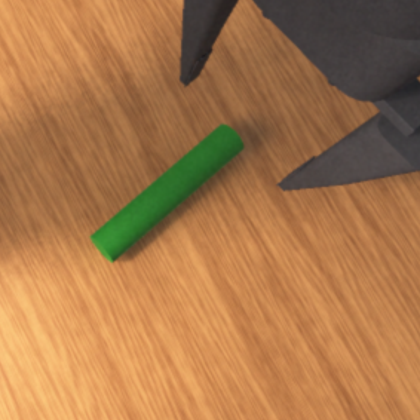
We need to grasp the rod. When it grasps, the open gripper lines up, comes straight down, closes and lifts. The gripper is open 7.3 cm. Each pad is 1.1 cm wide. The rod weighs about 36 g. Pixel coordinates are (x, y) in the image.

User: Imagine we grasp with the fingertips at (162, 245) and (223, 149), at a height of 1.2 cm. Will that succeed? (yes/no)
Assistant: no
